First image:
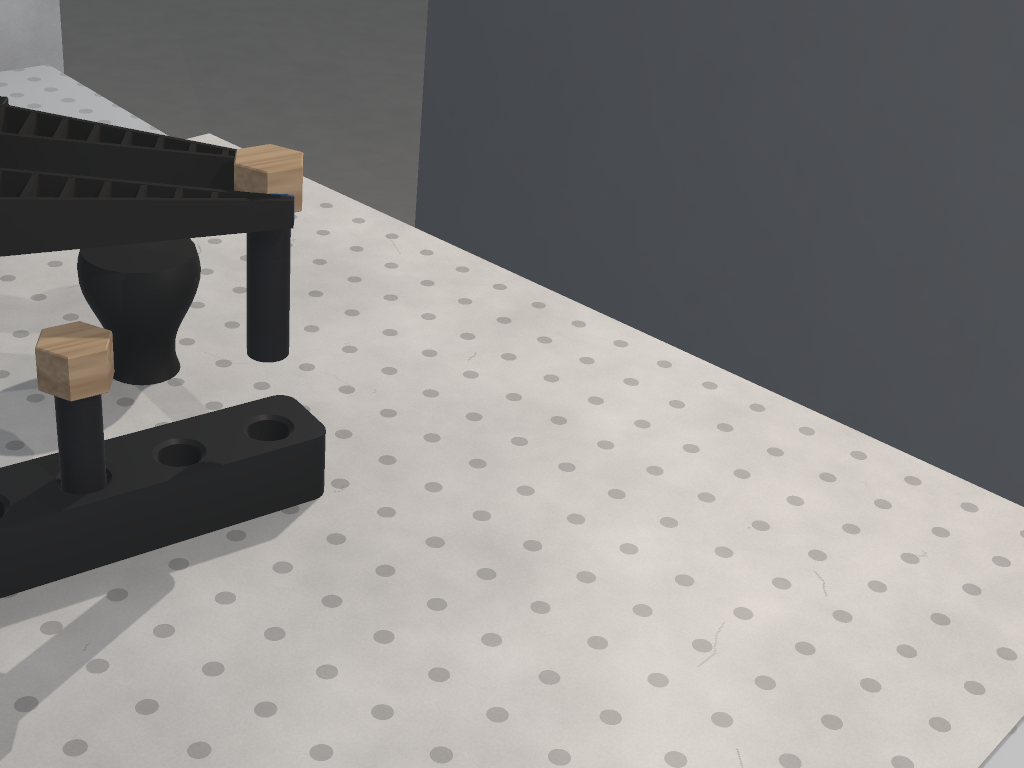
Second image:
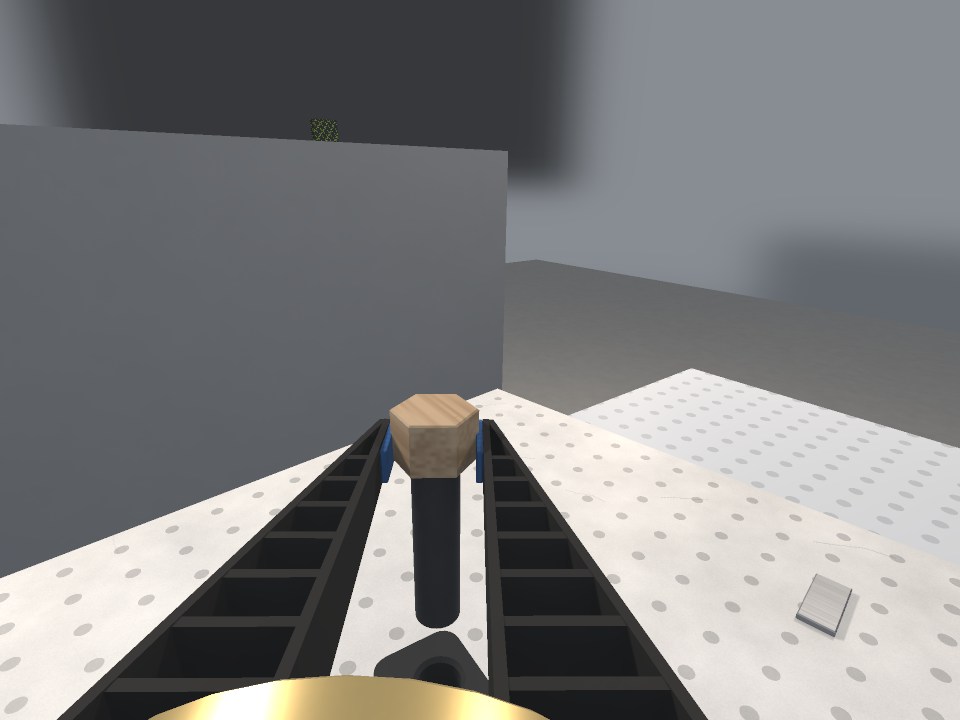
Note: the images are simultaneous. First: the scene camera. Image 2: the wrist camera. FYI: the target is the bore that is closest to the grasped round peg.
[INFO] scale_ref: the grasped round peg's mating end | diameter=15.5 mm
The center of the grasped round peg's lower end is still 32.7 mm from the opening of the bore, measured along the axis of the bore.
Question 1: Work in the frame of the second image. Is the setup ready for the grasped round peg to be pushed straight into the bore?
Yes. It's lined up and straight, so push it straight in.
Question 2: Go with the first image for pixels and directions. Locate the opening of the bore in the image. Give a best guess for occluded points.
(268, 427)
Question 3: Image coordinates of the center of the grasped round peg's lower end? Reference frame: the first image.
(268, 352)
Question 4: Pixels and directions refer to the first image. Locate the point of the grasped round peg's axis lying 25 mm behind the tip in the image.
(268, 291)
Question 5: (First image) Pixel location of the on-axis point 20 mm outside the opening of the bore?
(268, 382)
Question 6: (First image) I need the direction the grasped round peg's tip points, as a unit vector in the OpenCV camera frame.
[-0.09, 0.86, 0.50]
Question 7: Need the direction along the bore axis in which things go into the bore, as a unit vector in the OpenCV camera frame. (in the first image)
[-0.09, 0.86, 0.49]
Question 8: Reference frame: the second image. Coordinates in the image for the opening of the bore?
(439, 679)
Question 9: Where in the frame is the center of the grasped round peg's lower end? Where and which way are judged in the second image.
(437, 610)
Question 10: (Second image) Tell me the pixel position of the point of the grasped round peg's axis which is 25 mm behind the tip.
(436, 551)
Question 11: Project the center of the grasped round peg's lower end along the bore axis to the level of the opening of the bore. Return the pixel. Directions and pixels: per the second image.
(439, 680)
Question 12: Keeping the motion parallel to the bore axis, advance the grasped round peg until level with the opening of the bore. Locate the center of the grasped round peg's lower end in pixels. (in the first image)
(267, 427)
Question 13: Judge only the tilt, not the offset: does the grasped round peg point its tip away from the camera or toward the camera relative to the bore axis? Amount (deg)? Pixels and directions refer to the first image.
0°
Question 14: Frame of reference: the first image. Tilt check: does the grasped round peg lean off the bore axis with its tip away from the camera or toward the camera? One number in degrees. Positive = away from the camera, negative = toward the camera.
0
